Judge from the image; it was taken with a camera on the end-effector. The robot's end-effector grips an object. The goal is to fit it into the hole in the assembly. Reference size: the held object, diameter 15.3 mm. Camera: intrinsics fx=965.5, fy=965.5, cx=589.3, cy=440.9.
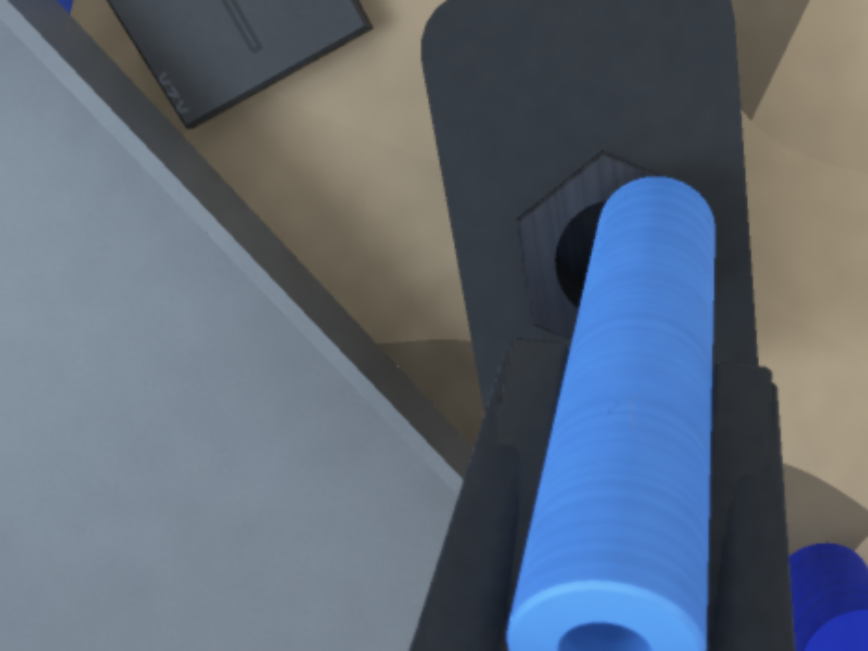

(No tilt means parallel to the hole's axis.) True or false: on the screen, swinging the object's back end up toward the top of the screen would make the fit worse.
False
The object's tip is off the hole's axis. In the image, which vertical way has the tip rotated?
Up
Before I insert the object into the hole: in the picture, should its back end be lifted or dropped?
Lifted
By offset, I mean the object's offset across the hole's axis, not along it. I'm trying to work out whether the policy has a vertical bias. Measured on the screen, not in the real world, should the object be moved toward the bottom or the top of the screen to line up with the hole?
Bottom
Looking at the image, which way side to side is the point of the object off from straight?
Right
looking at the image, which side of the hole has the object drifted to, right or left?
right
